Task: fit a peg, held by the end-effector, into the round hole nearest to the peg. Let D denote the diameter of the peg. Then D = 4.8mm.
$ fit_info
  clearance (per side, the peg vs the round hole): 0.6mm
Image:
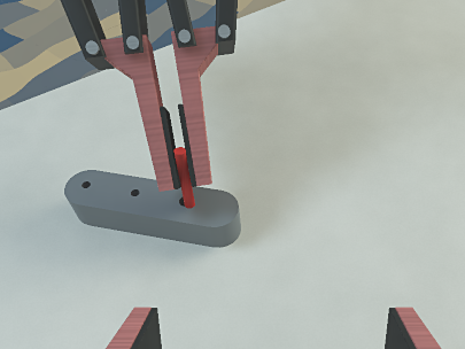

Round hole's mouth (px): (185, 201)
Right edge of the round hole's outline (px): (191, 199)
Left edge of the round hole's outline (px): (179, 202)
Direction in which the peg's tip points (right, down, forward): [0.00, 0.57, 0.82]

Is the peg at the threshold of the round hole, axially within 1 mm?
Yes
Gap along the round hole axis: 0.4 mm
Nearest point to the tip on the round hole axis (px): (185, 200)
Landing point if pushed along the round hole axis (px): (190, 205)

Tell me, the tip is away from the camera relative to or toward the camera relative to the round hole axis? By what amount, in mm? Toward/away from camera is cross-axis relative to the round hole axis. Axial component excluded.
2.9 mm toward

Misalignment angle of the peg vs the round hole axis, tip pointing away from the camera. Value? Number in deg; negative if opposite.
-5
